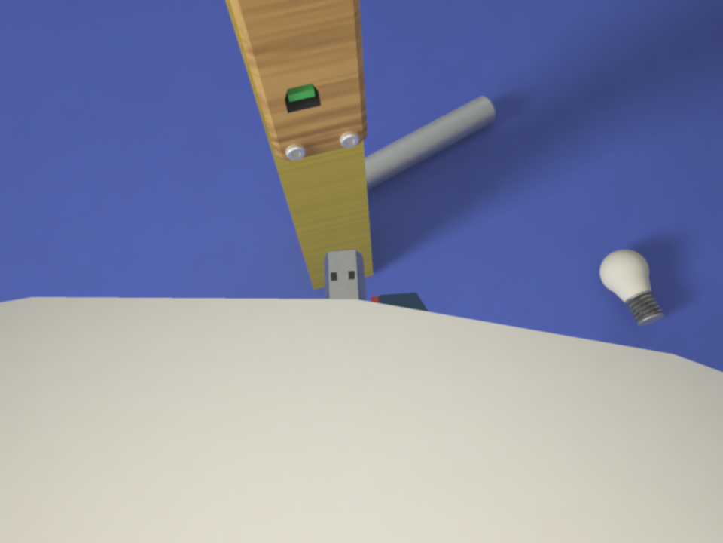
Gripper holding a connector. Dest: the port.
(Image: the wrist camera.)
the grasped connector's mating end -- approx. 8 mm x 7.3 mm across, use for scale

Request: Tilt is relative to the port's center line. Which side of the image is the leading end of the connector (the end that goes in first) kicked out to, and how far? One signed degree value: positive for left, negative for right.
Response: -11°
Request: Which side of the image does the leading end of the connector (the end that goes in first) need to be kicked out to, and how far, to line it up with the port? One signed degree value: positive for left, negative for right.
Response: 11°
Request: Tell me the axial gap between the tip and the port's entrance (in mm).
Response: 44.8 mm
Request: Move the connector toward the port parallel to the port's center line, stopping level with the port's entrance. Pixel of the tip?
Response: (301, 98)
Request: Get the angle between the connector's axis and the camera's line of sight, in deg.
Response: 65°
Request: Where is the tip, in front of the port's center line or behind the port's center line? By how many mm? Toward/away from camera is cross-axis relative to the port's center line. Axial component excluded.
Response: 0.0 mm
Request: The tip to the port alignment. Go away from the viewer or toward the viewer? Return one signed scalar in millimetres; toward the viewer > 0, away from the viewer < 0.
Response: 0.0
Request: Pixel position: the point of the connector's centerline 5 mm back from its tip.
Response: (344, 279)
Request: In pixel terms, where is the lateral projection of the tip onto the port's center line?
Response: (344, 256)
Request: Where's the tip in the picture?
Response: (343, 257)
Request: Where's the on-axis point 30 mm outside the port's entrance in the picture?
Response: (328, 198)
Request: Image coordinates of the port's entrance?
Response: (302, 98)
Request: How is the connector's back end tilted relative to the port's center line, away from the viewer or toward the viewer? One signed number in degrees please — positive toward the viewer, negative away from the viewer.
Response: -3
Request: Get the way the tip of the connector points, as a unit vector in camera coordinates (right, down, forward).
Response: [-0.05, -0.92, 0.39]
